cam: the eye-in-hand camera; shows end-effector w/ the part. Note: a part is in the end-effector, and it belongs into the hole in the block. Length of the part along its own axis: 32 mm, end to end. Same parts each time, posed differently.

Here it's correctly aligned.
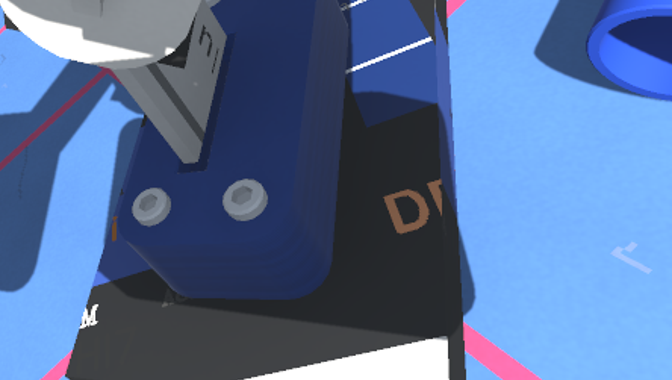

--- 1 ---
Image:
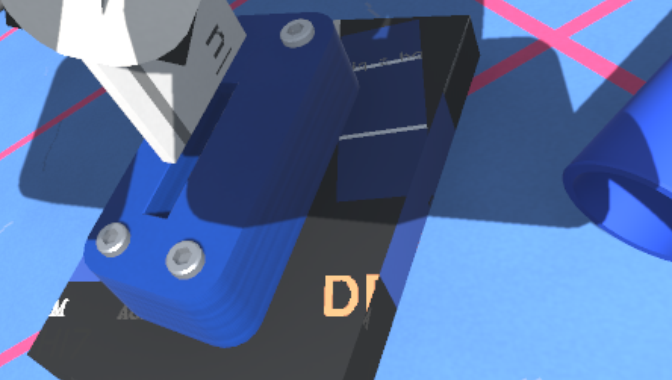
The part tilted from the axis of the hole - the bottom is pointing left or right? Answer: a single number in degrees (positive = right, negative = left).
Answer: 1

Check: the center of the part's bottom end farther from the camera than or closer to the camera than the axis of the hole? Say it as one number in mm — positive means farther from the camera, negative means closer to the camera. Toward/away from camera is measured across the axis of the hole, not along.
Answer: -2

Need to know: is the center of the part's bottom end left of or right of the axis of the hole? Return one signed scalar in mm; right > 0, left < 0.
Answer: 6

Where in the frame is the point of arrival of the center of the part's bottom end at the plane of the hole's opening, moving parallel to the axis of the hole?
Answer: (229, 131)

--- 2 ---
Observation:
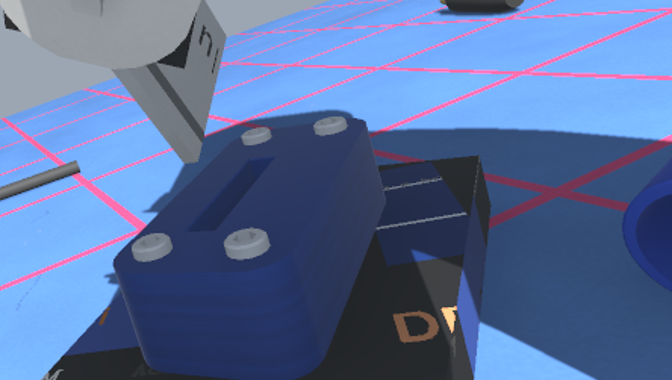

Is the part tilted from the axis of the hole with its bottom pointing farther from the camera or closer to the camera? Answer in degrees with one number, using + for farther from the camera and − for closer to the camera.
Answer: 30

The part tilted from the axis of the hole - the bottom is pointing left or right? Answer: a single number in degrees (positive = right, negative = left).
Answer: 13

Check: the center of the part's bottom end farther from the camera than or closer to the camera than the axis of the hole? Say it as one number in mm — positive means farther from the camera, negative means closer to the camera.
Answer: 0

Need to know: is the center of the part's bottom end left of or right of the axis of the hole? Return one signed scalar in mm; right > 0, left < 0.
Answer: 0

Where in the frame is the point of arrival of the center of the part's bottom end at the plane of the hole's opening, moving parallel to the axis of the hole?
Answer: (235, 190)

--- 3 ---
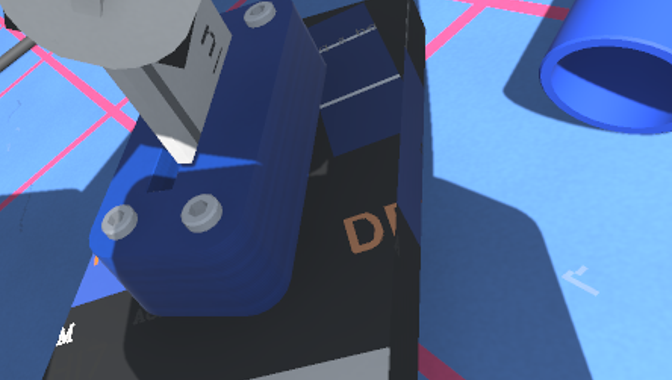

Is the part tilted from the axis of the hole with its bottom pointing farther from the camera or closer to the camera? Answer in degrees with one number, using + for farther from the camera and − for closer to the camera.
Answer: 7

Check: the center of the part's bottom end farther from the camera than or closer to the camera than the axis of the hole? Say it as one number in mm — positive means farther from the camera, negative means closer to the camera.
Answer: -4

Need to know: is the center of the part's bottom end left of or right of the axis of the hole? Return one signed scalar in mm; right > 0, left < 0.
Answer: 5

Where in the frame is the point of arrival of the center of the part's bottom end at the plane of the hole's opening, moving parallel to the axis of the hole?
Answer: (219, 115)

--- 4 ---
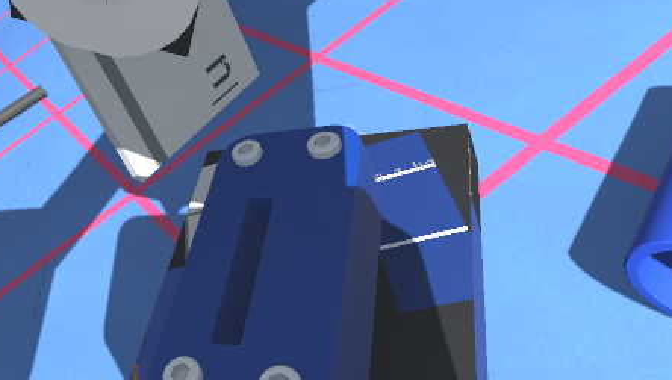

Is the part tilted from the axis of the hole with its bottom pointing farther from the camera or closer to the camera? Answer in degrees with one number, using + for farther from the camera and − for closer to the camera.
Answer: -4

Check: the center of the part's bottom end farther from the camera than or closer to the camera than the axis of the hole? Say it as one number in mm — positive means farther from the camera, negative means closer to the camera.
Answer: 6

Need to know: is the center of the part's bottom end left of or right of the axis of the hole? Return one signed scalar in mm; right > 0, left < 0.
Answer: 4

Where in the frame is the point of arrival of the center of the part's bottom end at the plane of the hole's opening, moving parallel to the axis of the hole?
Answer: (251, 226)
